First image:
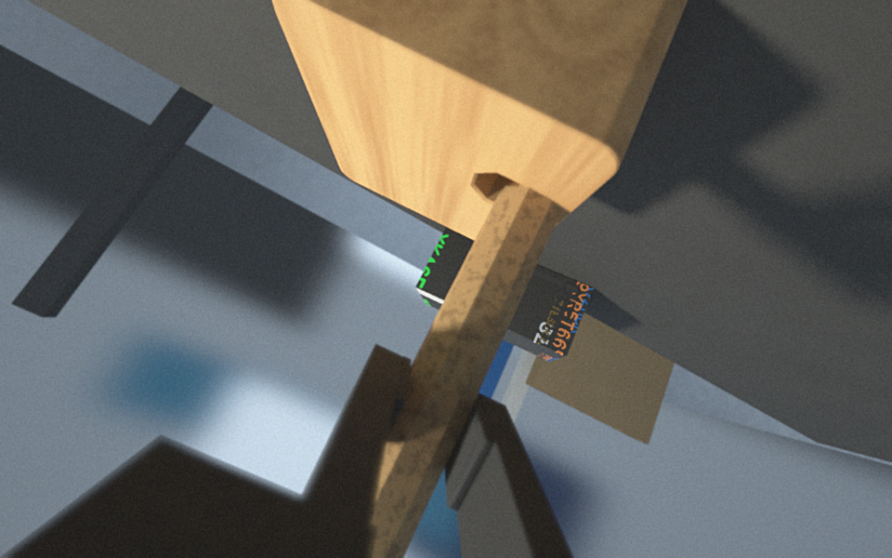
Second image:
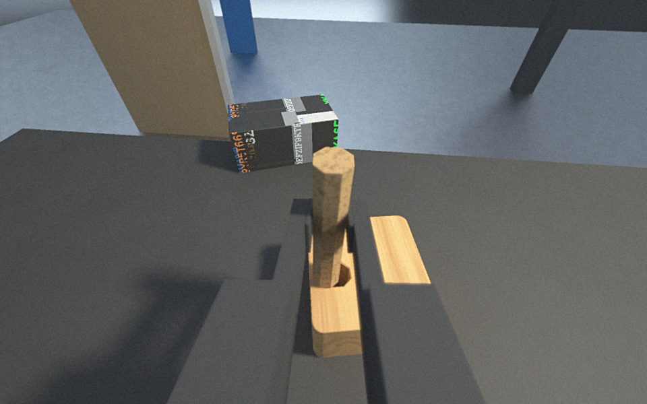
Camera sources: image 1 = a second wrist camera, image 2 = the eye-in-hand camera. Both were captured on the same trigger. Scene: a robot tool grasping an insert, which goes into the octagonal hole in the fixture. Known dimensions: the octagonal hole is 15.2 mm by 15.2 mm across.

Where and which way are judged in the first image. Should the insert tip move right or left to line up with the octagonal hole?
Left

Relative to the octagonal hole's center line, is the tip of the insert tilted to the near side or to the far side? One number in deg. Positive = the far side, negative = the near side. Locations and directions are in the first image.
+1.4

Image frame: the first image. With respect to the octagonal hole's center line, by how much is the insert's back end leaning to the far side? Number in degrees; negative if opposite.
-1.4

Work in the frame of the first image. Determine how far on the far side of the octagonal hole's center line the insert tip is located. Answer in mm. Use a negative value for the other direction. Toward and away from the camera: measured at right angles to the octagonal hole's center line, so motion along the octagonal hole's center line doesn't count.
-0.8

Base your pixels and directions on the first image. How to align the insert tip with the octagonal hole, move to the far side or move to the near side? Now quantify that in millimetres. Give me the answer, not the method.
Far side, 0.8 mm

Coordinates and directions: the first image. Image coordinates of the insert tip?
[527, 205]

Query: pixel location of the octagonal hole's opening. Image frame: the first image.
[502, 194]

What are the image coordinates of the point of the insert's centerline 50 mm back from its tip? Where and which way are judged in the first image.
[432, 401]

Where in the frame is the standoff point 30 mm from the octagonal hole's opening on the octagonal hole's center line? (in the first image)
[449, 303]

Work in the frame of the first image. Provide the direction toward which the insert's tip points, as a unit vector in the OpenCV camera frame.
[0.45, -0.86, 0.25]

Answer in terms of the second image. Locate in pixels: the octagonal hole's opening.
[336, 273]

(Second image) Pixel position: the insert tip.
[325, 276]

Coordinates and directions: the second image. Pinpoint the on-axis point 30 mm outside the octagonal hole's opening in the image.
[339, 243]

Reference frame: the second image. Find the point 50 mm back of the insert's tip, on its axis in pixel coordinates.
[329, 222]

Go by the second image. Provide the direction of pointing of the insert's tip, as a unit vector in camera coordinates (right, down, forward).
[-0.03, 0.70, 0.72]

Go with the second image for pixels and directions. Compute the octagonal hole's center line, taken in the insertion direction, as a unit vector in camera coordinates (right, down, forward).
[-0.01, 0.71, 0.70]

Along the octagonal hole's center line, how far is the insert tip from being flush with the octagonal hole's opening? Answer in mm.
0.4 mm

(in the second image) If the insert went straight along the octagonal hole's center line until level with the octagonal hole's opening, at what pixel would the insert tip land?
[325, 276]

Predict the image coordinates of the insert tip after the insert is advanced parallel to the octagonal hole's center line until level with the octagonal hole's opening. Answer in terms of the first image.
[528, 204]

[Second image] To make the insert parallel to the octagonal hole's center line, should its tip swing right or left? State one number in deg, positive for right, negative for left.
+1.2

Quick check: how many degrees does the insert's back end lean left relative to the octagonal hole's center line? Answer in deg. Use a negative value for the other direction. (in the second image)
-1.2
